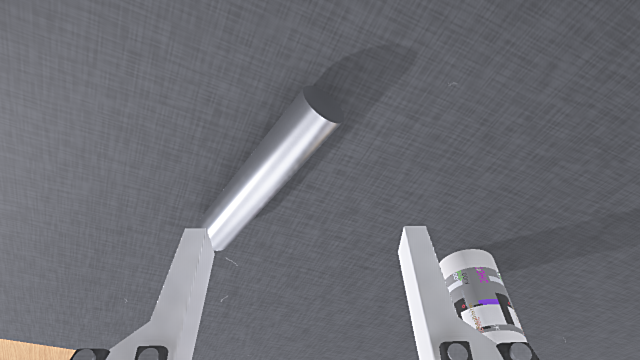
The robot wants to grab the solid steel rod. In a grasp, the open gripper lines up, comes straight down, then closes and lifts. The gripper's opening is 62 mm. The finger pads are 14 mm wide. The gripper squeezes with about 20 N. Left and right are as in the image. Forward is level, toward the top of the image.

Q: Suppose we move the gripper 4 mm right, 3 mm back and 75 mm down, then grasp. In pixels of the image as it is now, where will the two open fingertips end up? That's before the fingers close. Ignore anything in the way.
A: [250, 118] and [382, 117]

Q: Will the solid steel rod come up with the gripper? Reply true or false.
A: false
